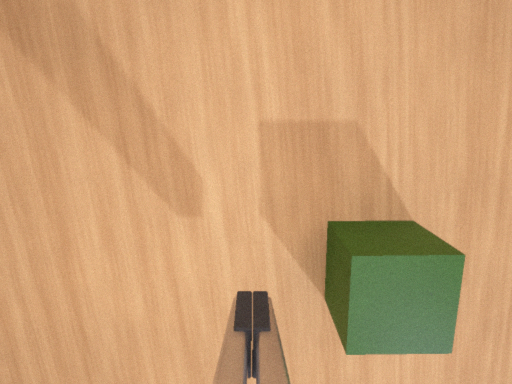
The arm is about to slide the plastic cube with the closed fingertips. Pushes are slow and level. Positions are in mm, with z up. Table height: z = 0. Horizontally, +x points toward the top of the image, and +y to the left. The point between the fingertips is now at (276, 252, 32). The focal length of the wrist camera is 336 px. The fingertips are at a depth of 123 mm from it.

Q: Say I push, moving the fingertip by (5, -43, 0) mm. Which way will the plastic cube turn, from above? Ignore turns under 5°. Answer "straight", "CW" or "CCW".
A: straight
